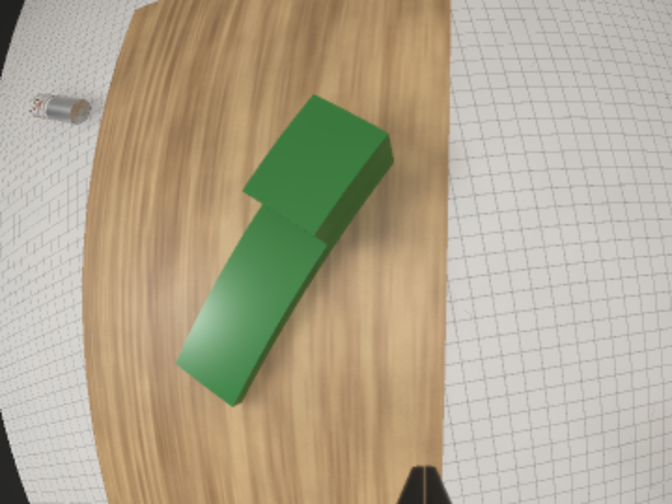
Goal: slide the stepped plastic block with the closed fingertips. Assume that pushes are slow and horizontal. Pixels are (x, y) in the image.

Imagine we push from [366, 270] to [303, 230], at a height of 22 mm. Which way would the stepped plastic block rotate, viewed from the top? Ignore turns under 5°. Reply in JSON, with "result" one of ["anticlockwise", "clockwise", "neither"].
{"result": "neither"}
